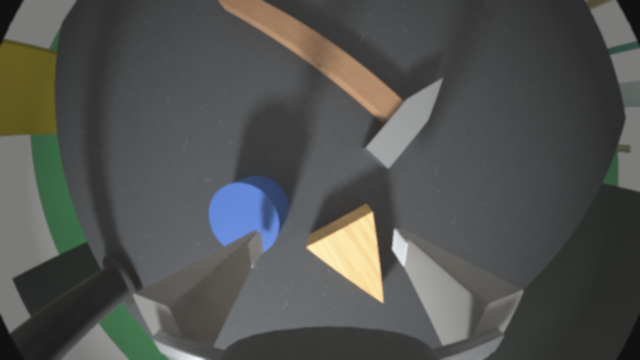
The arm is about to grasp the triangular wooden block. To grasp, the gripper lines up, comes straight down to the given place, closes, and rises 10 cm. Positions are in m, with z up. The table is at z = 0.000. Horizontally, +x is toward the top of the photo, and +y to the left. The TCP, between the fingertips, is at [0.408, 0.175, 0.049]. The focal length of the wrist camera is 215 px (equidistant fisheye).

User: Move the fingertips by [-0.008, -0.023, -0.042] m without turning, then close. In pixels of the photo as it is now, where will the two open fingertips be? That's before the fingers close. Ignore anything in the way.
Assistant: [301, 231] and [403, 228]

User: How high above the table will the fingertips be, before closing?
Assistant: 0.008 m

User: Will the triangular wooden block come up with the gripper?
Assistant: Yes.

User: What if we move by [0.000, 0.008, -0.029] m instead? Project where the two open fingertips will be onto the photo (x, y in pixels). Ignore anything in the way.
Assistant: [262, 226] and [374, 225]

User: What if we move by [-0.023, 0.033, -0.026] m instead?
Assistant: [237, 250] and [342, 253]

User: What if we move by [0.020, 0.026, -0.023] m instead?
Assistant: [238, 204] and [353, 204]

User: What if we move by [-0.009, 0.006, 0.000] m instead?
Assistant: [255, 251] and [383, 251]
